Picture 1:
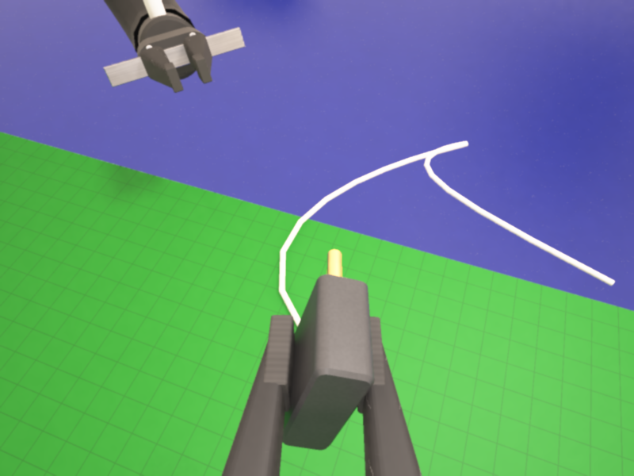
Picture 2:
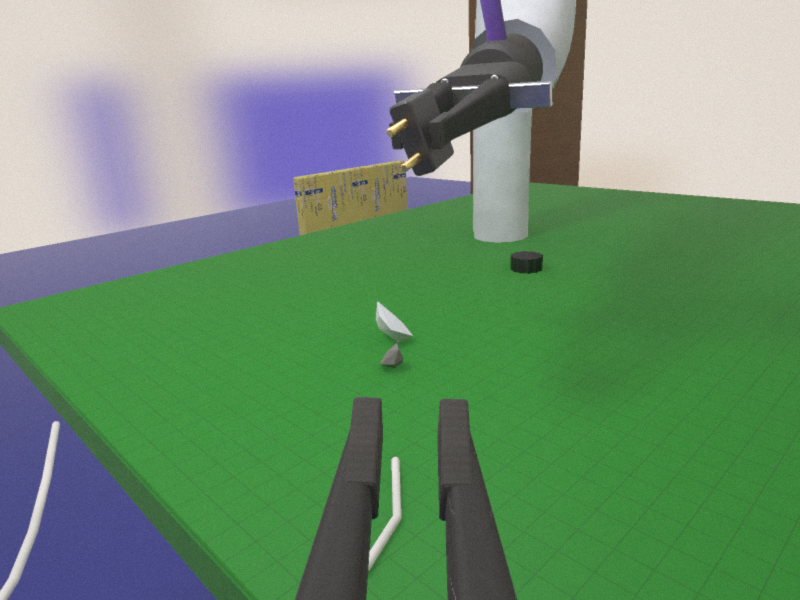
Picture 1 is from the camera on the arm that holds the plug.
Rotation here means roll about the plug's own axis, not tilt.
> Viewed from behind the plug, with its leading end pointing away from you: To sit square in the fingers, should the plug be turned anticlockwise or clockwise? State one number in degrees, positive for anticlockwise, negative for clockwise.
16
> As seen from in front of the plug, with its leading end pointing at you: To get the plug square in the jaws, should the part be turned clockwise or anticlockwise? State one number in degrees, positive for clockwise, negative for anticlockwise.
16
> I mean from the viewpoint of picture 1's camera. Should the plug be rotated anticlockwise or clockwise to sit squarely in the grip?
anticlockwise
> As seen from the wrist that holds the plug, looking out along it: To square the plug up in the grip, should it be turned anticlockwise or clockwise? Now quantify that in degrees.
anticlockwise, 16 degrees
